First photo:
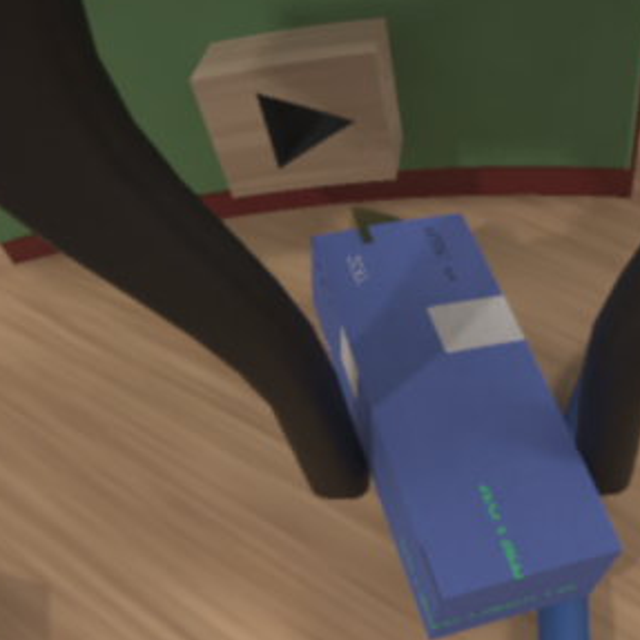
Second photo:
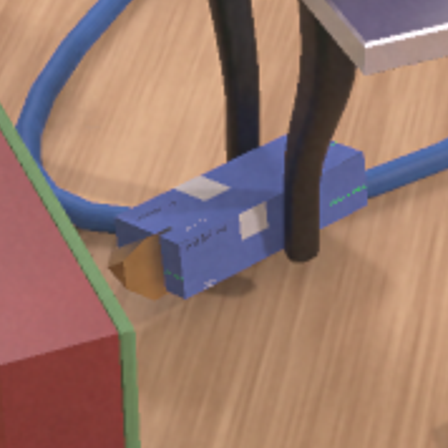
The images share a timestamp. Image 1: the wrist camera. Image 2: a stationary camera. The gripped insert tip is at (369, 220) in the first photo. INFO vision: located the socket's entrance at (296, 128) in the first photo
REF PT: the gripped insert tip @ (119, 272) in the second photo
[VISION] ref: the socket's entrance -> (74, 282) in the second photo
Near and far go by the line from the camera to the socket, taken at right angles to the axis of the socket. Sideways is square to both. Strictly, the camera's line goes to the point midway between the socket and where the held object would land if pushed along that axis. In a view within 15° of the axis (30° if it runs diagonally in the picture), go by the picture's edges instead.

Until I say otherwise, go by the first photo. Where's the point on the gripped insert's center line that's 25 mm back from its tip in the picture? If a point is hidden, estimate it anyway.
(428, 361)
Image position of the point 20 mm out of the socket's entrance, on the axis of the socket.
(266, 223)
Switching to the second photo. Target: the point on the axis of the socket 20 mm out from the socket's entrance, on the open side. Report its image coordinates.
(181, 255)
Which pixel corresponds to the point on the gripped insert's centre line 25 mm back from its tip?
(220, 222)
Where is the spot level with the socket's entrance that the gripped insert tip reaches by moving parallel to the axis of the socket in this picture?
(58, 288)
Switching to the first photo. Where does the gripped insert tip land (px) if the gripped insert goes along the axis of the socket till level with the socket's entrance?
(379, 168)
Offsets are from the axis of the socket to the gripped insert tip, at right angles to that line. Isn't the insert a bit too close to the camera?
No
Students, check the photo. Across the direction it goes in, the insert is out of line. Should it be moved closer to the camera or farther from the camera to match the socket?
Closer
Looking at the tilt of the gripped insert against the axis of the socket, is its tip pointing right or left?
Left
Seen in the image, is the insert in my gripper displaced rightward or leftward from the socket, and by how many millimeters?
Rightward, 12.1 mm
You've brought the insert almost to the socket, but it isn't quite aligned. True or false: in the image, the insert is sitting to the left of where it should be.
False
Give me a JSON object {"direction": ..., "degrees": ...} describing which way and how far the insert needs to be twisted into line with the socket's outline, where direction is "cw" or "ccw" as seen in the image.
{"direction": "ccw", "degrees": 11}
